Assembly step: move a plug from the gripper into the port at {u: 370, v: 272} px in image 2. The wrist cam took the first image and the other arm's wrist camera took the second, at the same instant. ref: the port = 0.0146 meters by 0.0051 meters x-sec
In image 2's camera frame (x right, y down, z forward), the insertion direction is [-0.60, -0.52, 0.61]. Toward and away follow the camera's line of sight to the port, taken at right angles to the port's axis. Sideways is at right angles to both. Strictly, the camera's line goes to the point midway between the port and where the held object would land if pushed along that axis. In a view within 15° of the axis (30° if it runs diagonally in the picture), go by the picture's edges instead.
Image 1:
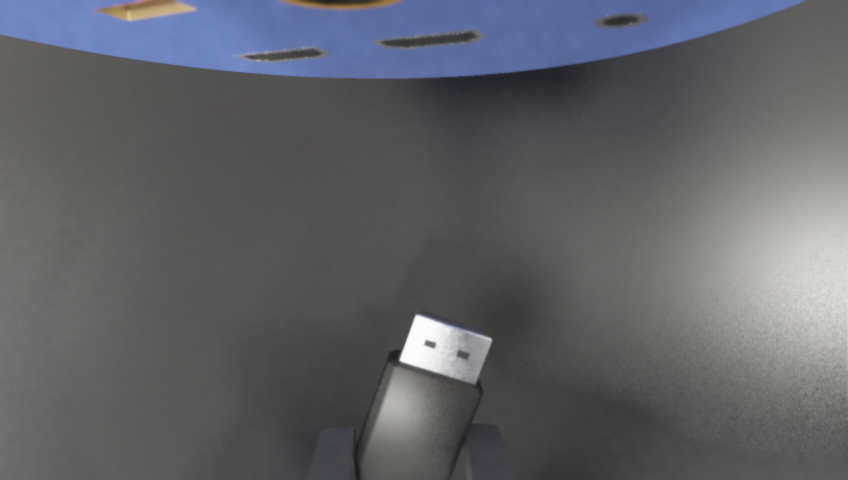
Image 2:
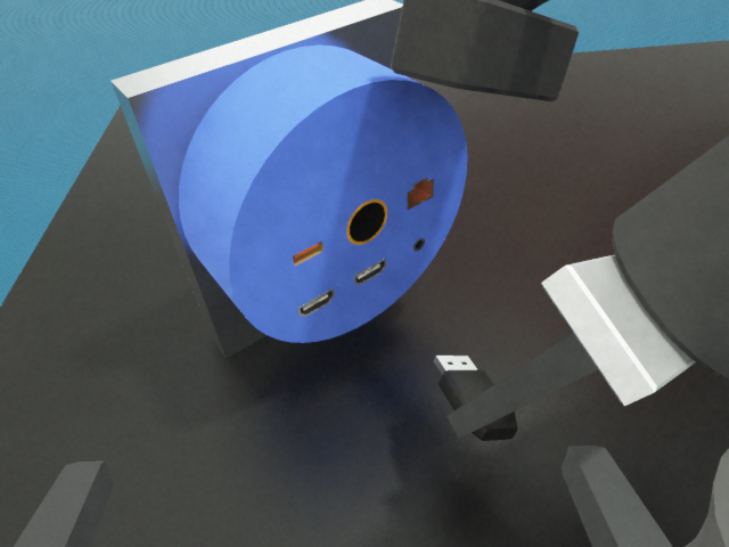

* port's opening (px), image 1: (430, 40)
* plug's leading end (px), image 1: (453, 323)
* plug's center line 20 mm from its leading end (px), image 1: (416, 423)
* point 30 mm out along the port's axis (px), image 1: (428, 242)
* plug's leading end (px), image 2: (449, 360)
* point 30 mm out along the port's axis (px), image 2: (420, 315)
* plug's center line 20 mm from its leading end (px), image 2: (476, 399)
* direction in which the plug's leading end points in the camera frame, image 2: [-0.32, -0.52, 0.79]
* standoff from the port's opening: 46.0 mm
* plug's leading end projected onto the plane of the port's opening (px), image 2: (372, 290)
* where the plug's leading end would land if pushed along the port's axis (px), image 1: (457, 55)
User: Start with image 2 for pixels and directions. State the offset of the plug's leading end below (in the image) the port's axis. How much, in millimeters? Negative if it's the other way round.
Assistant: 5.0
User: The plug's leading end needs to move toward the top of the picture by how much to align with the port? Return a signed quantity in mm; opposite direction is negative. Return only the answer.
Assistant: 5.0
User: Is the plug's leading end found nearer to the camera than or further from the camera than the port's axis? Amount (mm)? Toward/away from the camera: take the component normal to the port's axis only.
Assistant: 9.6 mm further
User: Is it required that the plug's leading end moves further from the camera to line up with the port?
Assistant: no
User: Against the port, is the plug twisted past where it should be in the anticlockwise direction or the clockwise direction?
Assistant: clockwise
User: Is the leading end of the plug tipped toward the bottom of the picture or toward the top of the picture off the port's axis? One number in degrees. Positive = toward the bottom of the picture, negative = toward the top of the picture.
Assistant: -11.0
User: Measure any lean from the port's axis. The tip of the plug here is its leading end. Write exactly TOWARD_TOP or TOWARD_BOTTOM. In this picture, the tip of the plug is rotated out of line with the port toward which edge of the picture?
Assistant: TOWARD_TOP
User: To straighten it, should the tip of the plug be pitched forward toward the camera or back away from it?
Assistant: The tip should be pitched forward toward the camera.
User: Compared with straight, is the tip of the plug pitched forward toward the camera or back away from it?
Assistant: The tip is pitched back away from the camera.
